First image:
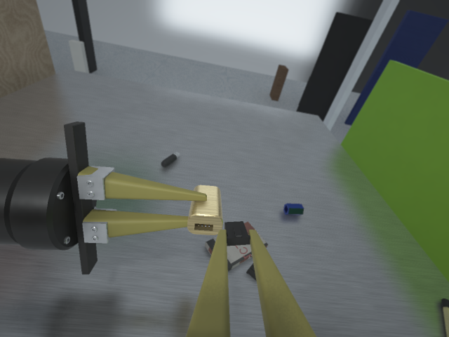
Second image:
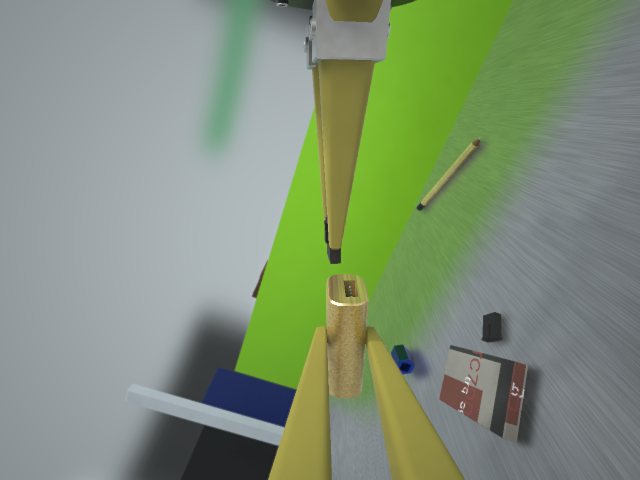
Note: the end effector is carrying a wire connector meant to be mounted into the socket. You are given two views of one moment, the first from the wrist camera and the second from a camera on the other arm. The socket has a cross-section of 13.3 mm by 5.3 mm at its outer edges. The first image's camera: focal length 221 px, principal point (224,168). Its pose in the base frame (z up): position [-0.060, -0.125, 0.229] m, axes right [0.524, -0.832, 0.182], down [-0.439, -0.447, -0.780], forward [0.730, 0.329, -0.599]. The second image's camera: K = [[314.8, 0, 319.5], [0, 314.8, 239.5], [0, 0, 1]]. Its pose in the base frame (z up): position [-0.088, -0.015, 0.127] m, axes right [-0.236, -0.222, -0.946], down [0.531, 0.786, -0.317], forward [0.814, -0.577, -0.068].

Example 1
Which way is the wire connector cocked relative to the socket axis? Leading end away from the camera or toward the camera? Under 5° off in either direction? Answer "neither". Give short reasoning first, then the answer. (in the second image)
Leading end at (333,258)
10 mm back along its center line: (333,239)
If it were straight, that would be at (334,239)
The difference has a component of 0.5 px away from the camera
At about 0.82 px/mm, that's 0.5 / 0.82 = 0.6 mm
Its tail end leans asin(0.6 / 10) = 3° that way, so its leading end points toward the camera
Final answer: neither

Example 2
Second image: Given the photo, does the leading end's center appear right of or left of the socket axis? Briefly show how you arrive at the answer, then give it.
Leading end at (333,258), socket at (350,288)
Gap along the axis ≈ 4.1 mm
Pushed straight in, it lands at (333,266)
Its miss has a component of 17.7 px left
Scale that way ≈ 2.18 px/mm
Offset = 17.7 / 2.18 = 8.1 mm
Final answer: Left

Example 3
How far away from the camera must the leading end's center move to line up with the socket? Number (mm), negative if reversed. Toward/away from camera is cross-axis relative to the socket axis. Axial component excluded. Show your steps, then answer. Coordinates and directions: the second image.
The second image: leading end at (333,258), socket at (350,288)
The first image: leading end at (233,224), socket at (203,227)
Let g be the gap along the axis, d the offset away from the second image's camera, and s the offset to the right in the second image
s ≈ -8.1 mm
In the second image it looks 13.7 mm out along the axis: 0.85 g + 0.52 d + 0.02 s = 13.7
In the first image it looks 20.7 mm across the axis (right is positive): 0.99 d - 0.1 s = 20.7
Solving: g = 4.0 mm, d = 20.1 mm
Final answer: -20.1

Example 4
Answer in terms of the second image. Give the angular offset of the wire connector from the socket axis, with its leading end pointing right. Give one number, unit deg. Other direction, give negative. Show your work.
Leading end at (333,258)
10 mm back along its center line: (333,239)
If it were straight, that would be at (334,239)
The difference has a component of 0.8 px left
At about 2.11 px/mm, that's 0.8 / 2.11 = 0.4 mm
Its tail end leans asin(0.4 / 10) = 2° that way, so its leading end points right
Final answer: +2
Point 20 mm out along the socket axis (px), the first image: (202,245)
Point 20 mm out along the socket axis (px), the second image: (352,246)
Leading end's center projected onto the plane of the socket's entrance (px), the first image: (233,221)
